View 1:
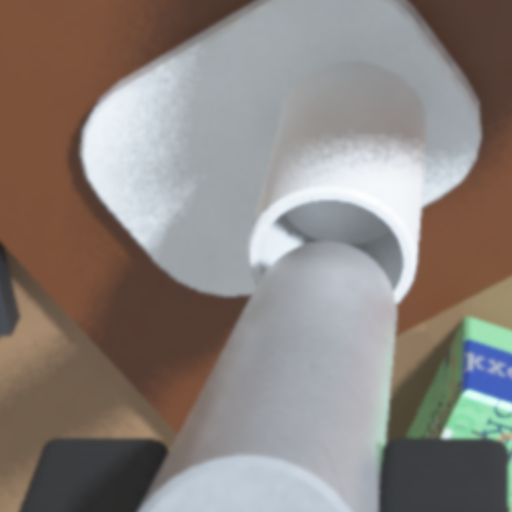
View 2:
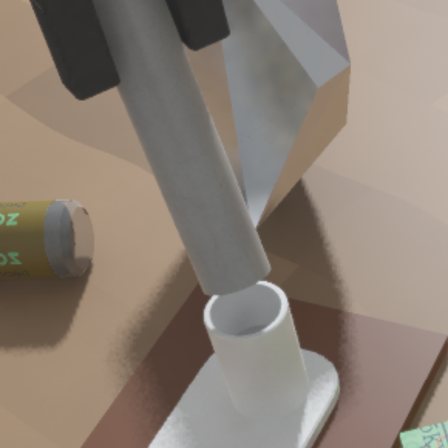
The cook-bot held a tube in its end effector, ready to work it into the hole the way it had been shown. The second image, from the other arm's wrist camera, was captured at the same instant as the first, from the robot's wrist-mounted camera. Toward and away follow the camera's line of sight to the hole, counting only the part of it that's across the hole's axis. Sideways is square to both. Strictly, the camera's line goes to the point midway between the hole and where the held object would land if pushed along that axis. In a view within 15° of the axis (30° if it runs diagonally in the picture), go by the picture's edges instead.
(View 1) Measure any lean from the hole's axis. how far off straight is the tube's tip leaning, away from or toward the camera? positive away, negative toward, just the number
+24.7°
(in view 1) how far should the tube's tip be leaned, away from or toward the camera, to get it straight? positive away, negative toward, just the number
-24.7°
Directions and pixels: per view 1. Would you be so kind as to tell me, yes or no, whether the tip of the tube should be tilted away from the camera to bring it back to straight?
No
